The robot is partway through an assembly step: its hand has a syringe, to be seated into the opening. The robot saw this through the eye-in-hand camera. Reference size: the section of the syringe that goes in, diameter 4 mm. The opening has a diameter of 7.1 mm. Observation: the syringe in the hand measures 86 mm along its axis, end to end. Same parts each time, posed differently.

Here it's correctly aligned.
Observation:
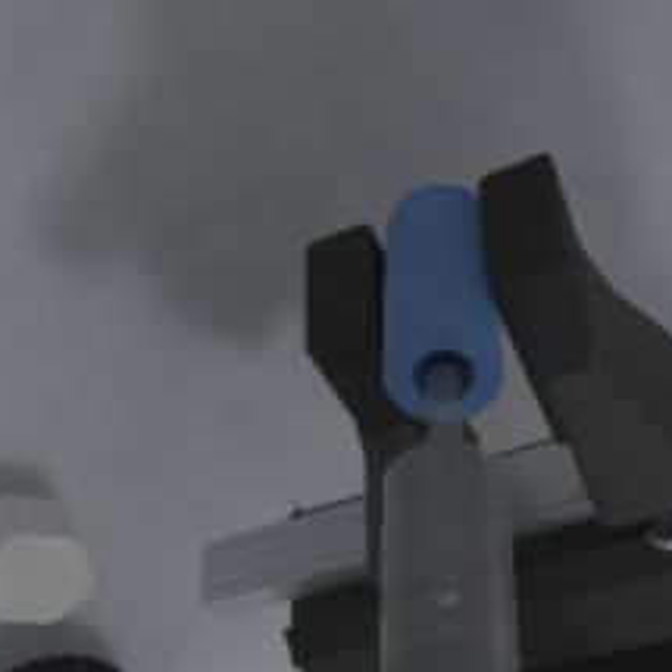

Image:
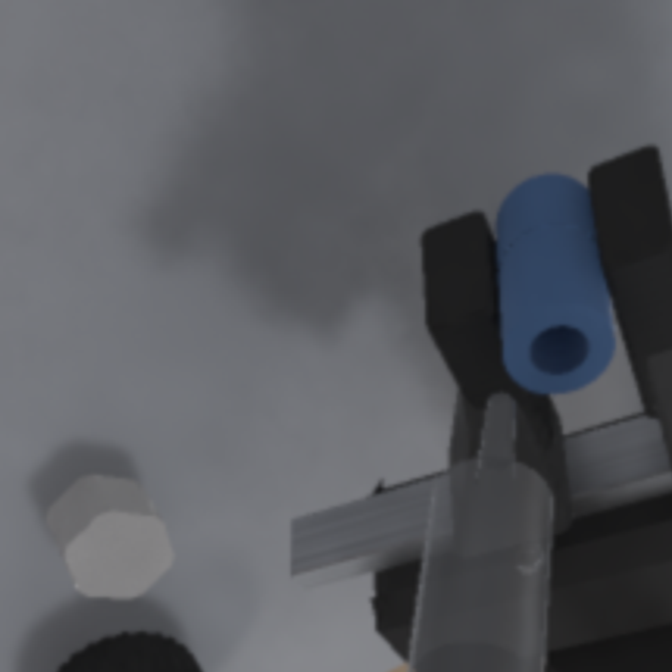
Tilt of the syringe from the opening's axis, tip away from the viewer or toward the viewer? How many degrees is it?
5° away
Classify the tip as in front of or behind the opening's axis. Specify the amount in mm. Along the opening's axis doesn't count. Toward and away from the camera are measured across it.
2.5 mm in front
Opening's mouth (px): x=559, y=350
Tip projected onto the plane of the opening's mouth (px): x=498, y=341
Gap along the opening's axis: 10.4 mm

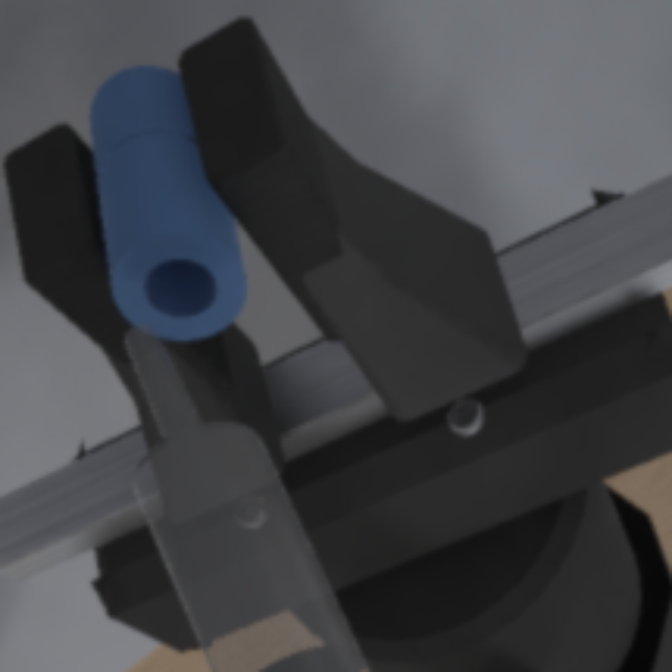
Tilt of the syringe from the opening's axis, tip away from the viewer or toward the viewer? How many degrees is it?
5° toward
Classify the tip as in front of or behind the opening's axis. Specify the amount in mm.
0.1 mm in front
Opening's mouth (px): x=181, y=289
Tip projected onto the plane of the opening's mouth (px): x=134, y=290
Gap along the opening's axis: 6.0 mm

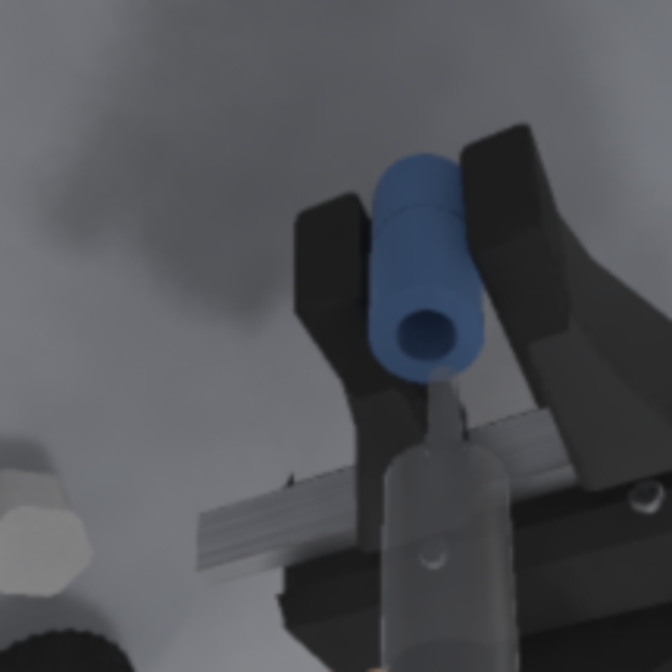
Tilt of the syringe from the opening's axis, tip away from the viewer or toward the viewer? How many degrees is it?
0°
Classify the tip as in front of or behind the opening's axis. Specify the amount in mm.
1.4 mm in front
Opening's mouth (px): x=426, y=336
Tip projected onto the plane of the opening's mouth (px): x=442, y=325
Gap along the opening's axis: 8.2 mm

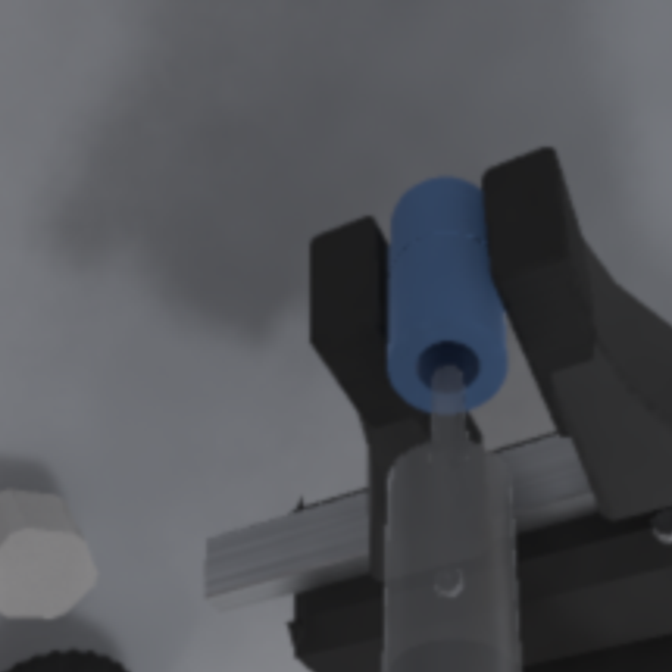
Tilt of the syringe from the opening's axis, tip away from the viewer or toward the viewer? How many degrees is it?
0°
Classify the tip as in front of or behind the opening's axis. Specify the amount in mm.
0.0 mm
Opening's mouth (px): x=448, y=367
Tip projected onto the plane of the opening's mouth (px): x=447, y=367
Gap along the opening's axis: 1.5 mm

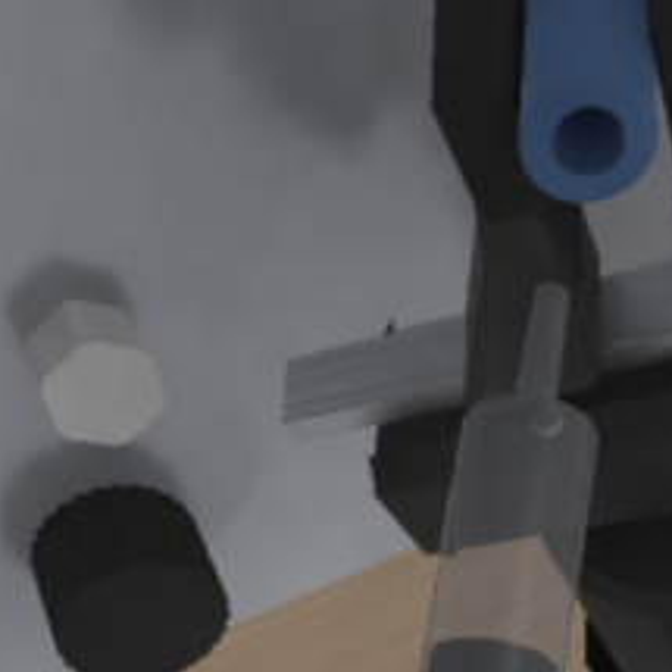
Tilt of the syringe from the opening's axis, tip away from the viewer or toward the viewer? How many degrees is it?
7° toward
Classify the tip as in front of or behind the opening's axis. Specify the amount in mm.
6.2 mm behind
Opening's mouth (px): x=588, y=142
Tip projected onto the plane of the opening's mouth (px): x=555, y=200
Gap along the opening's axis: 12.7 mm

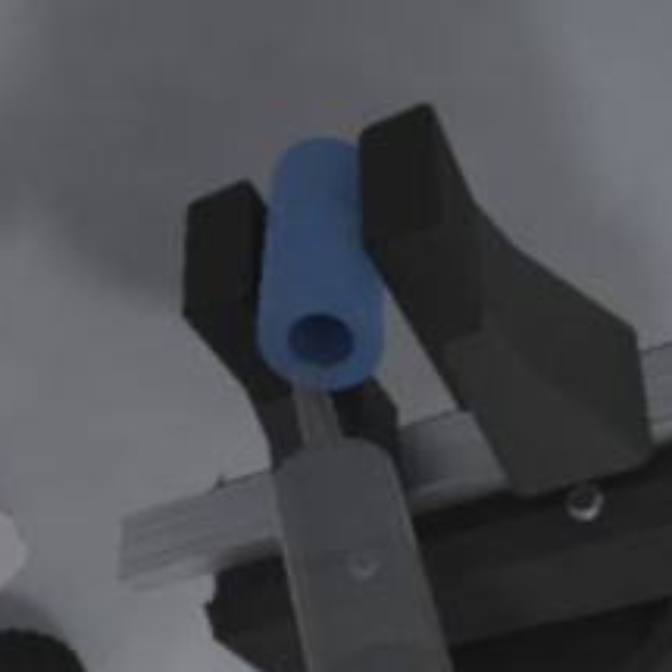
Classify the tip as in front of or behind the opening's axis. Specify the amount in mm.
3.0 mm behind
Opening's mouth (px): x=321, y=341
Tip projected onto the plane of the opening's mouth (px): x=306, y=362
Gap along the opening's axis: 1.5 mm
